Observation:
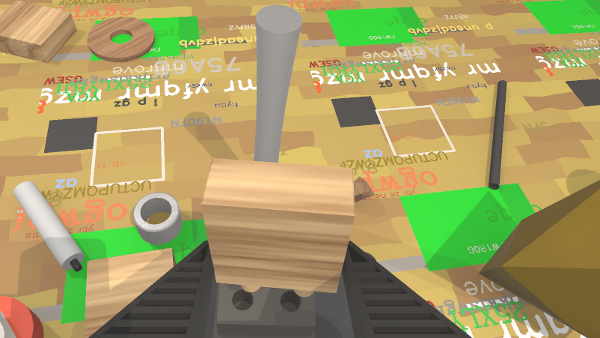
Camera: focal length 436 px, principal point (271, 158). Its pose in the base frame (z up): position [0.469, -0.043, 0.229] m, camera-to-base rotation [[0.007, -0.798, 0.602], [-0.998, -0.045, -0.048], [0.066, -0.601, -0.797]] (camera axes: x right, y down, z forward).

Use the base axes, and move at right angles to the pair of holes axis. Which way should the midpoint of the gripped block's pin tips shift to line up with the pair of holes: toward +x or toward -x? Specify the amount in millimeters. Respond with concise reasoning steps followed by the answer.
Move to the right ≈ -3.1 mm, along [-0.17, -0.98, 0.00]
Move away from the viewer ≈ 0.2 mm, along [0.98, -0.17, 0.00]
x: -3.1 × -0.17 + 0.2 × 0.98 = 0.7 mm
Final answer: +x, 0.7 mm

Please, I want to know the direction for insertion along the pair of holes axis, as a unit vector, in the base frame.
[0.00, 0.00, -1.00]

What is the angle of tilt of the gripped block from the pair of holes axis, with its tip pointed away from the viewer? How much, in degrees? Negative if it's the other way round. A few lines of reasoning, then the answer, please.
Tip at (277, 284)
50 mm back along its center line: (279, 208)
If it were straight, that would be at (290, 221)
The difference has a component of 11.9 px away from the viewer
At about 2.93 px/mm, that's 11.9 / 2.93 = 4.1 mm
Its upper end leans asin(4.1 / 50) = 5° that way, so its tip points toward the viewer
Final answer: -5

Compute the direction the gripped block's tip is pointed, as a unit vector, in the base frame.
[-0.09, -0.07, -0.99]

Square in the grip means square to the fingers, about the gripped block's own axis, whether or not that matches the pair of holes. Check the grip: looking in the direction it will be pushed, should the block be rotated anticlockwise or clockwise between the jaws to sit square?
It should be rotated anticlockwise between the jaws.

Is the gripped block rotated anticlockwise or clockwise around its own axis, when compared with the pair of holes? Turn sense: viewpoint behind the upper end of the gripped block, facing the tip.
clockwise

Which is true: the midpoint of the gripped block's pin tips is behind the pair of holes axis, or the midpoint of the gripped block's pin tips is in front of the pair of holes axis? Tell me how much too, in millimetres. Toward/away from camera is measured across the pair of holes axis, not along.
in front, 0.2 mm

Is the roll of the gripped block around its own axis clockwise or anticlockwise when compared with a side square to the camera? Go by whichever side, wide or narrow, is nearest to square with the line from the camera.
clockwise

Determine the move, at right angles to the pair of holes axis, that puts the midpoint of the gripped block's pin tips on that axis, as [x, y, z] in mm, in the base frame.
[0.8, 3.0, 0.0]

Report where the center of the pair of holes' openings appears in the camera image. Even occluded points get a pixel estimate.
(266, 300)

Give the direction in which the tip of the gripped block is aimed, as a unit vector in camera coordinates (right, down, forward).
[0.00, 0.67, 0.74]

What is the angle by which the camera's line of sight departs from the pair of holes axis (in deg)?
19 degrees

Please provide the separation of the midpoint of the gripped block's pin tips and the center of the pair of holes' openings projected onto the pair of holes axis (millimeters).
19.9 mm

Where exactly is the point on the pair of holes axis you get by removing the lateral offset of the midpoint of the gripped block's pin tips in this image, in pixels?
(269, 282)

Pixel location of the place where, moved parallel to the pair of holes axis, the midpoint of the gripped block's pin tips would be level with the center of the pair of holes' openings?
(273, 302)

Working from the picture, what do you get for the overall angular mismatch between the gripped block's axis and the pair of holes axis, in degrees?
7 degrees

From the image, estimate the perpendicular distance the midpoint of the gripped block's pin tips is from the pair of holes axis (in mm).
3.1 mm
